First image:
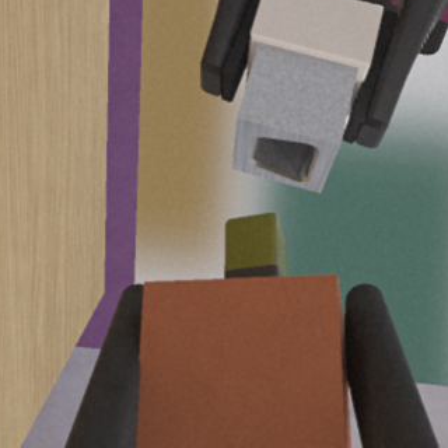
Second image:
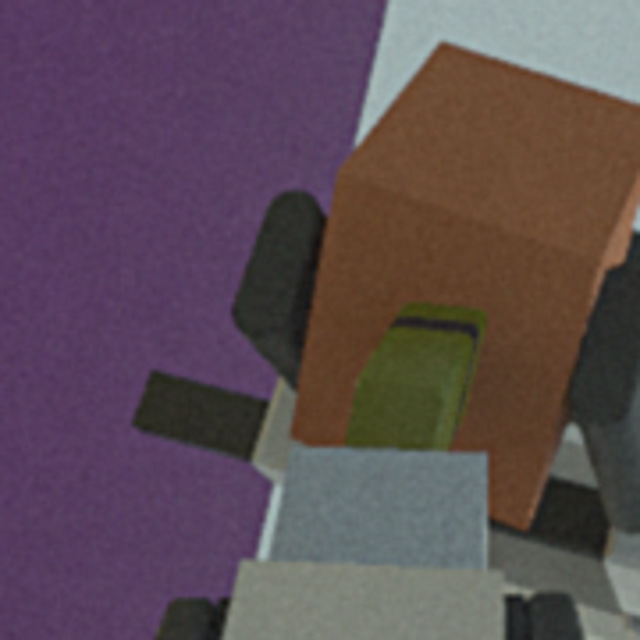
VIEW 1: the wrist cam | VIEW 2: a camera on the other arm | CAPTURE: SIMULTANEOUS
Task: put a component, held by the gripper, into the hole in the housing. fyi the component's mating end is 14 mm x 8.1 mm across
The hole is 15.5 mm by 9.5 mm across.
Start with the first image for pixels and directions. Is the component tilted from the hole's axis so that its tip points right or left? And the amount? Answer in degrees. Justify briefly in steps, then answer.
Tip at [255, 228]
30 mm back along its center line: [255, 438]
If it were straight, that would be at [199, 431]
The difference has a component of 55.7 px right
At about 7.32 px/mm, that's 55.7 / 7.32 = 7.6 mm
Its back end leans asin(7.6 / 30) = 15° that way, so its tip points left
=> 15° left

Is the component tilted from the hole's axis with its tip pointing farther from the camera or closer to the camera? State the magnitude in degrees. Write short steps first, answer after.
If it were straight, the component would be seen about 74° from end-on
It's seen about 71° from end-on
Its back end leans 74 - 71 = 3° closer to the camera, so its tip points farther from the camera
=> 3° farther

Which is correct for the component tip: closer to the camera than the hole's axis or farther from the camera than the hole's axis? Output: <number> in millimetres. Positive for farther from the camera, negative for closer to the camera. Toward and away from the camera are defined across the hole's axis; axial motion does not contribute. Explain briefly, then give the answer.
The first image: tip at [255, 228], hole at [281, 158]
The second image: tip at [390, 435], hole at [392, 553]
Let g be the gap along the axis, d the offset away from the first image's camera, and s the offset to the right in the first image
s ≈ -1.1 mm
In the first image it looks 11.4 mm out along the axis: 0.93 g + 0.37 d = 11.4
In the second image it looks 9.6 mm out along the axis: 0.71 g + 0.7 d + 0.09 s = 9.6
Solving: g = 11.3 mm, d = 2.4 mm
=> 2.4

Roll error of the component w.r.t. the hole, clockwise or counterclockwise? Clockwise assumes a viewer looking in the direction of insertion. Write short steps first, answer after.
Across its tip, its midline runs from [230, 229] to [280, 227]
Matched to the hole, that would run from [230, 227] to [280, 228]
So it's rolled about 11° counterclockwise
=> Counterclockwise

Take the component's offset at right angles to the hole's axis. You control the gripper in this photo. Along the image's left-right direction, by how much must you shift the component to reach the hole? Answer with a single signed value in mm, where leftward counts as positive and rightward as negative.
-1.1 mm

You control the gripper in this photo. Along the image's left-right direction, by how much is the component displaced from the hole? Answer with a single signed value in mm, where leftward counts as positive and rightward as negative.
+1.1 mm
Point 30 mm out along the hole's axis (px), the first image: [230, 349]
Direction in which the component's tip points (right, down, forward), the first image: [0.00, -0.89, 0.45]
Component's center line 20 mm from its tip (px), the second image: [459, 310]
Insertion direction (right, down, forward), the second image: [-0.08, 0.43, -0.90]
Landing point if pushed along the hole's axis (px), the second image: [377, 530]
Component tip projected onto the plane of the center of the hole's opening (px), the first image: [273, 161]

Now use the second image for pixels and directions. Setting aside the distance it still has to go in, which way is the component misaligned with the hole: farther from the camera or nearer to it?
Nearer
